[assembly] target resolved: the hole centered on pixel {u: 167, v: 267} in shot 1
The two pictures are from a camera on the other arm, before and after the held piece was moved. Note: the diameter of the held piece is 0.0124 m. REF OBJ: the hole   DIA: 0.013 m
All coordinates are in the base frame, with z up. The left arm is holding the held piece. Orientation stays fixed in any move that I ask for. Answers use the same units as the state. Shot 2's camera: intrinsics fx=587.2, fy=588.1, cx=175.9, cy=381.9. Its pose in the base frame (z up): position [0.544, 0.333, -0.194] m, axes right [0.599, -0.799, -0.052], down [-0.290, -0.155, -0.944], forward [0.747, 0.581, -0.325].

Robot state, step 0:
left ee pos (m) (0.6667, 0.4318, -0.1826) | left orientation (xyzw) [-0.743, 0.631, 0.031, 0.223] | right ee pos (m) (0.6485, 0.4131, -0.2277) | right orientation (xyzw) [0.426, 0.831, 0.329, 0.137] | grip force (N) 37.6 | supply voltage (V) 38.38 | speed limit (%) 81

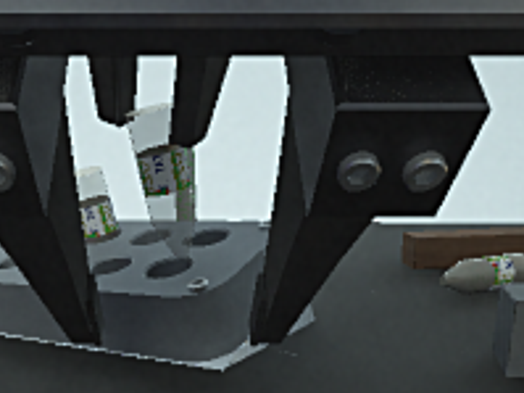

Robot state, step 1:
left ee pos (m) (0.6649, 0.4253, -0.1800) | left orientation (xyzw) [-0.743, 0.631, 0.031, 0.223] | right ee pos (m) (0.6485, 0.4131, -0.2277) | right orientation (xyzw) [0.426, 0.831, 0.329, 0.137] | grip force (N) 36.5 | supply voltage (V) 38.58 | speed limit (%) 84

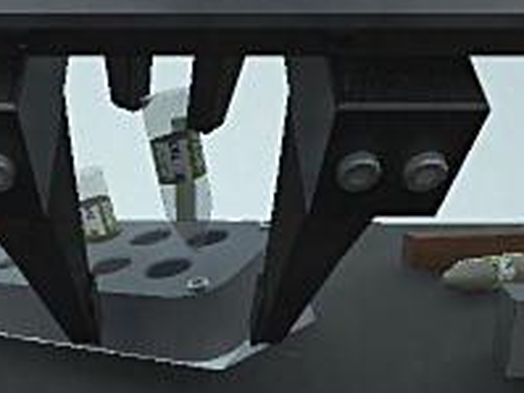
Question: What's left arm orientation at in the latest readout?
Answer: [-0.743, 0.631, 0.031, 0.223]
